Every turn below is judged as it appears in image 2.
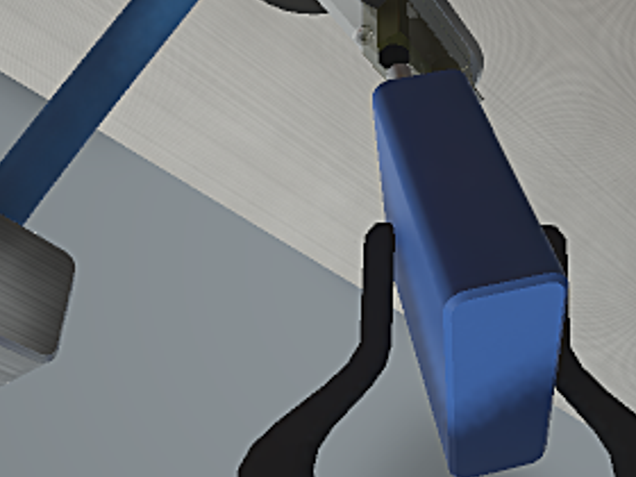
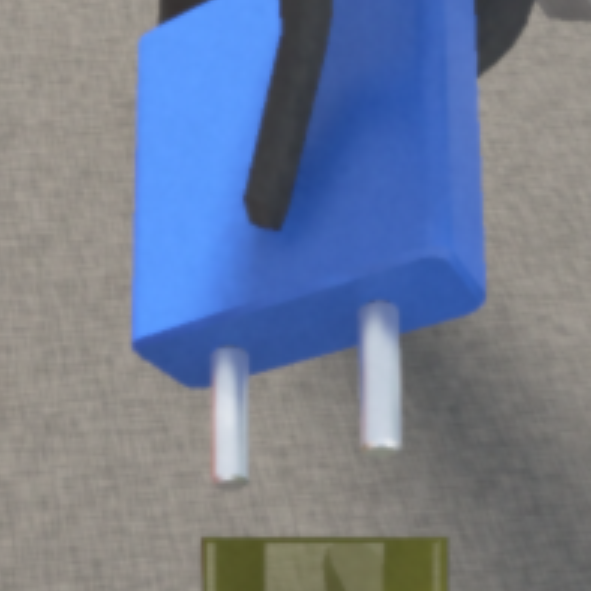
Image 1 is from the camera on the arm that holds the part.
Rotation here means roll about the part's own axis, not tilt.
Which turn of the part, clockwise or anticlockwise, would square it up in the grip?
anticlockwise

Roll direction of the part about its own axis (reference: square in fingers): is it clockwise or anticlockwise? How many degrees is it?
clockwise, 3°
